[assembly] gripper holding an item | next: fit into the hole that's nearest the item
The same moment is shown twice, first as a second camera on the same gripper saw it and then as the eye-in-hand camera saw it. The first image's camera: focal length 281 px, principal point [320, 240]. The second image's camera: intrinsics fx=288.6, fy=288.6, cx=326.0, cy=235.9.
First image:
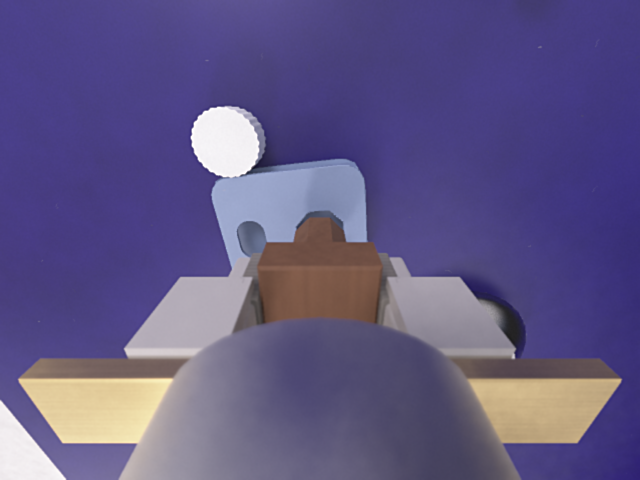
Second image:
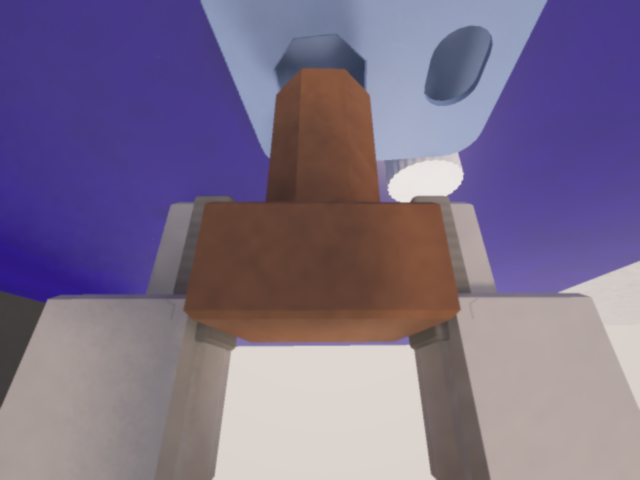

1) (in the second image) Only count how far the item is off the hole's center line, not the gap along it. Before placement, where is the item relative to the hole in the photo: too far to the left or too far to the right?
It's too far to the right.
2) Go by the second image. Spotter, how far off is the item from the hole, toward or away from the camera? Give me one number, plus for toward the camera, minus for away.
-1 mm
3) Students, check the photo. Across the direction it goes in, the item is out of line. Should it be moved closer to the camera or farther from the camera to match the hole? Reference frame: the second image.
Closer
